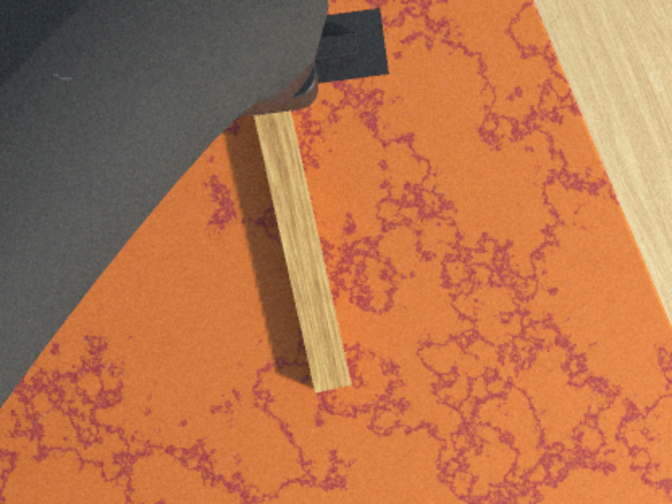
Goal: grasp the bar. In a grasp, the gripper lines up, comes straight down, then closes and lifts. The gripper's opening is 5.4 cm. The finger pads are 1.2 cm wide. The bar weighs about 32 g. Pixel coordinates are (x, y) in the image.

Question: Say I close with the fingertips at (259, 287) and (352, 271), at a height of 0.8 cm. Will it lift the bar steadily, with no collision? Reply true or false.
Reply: true
